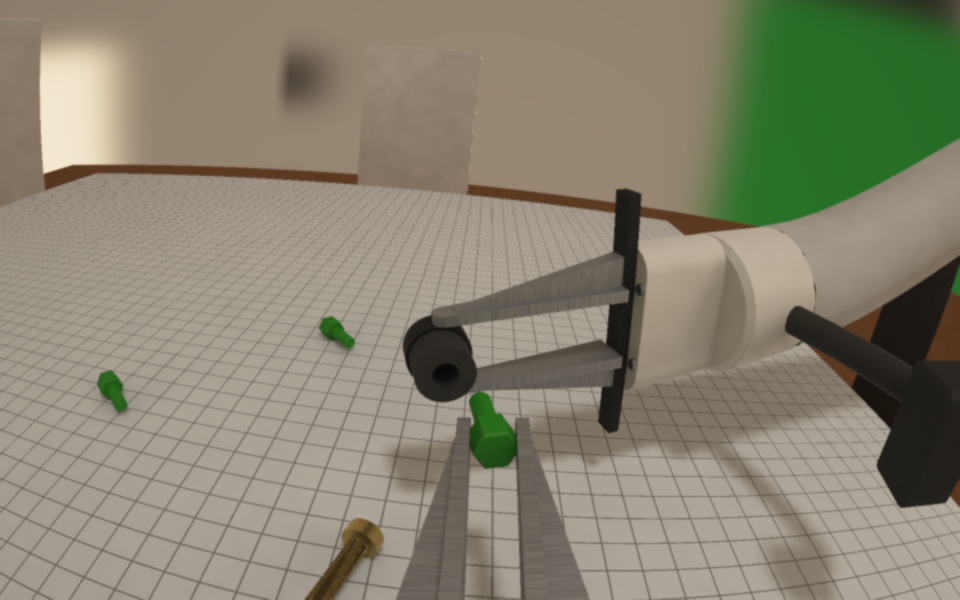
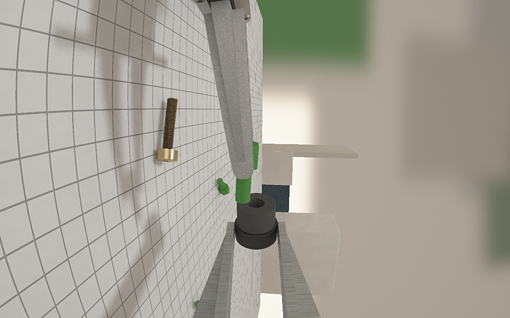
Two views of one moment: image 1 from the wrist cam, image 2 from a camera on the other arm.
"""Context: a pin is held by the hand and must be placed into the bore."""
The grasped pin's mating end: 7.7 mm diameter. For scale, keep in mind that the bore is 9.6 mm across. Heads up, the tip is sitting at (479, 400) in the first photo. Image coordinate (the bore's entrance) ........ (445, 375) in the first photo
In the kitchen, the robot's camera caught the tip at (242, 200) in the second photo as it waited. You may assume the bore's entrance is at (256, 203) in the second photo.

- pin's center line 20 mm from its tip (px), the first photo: (490, 432)
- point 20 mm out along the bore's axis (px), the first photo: (457, 407)
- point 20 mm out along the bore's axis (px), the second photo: (256, 171)
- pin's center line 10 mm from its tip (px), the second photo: (243, 183)
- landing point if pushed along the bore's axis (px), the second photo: (242, 213)
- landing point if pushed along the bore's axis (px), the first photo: (474, 388)
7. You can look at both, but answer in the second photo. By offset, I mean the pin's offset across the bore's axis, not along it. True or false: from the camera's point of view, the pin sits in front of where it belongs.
True
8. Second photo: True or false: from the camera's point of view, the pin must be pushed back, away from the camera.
True
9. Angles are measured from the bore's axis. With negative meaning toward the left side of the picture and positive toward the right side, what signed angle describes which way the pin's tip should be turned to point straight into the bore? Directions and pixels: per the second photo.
+4°
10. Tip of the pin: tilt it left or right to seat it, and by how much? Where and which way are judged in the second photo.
Right by 4°
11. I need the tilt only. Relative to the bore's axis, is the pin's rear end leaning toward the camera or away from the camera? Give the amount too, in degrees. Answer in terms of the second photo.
4° away
